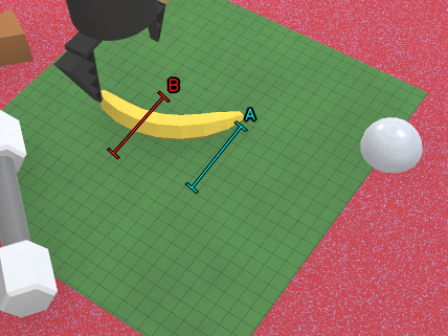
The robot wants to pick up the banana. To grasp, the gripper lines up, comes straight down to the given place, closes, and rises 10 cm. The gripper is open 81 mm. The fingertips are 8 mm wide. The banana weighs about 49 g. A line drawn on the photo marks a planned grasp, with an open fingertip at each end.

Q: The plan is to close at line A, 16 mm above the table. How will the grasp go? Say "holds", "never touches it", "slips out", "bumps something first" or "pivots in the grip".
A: never touches it
